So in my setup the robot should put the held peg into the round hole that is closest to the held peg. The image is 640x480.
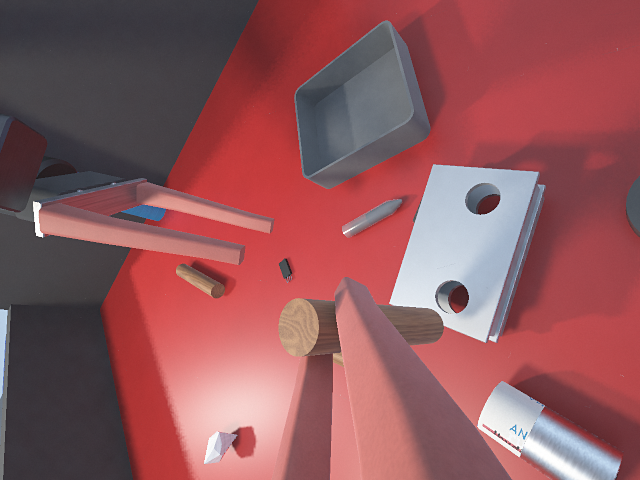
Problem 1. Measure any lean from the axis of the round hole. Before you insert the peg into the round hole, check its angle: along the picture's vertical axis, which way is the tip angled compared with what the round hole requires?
Up
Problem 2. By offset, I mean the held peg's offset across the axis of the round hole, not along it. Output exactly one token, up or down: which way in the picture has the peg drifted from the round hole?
down
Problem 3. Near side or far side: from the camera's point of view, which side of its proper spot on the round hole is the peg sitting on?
Far side
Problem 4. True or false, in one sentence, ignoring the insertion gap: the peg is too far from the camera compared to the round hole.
True, it is too far from the camera.
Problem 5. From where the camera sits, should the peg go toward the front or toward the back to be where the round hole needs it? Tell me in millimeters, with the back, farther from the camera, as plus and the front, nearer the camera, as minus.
-2.4 mm
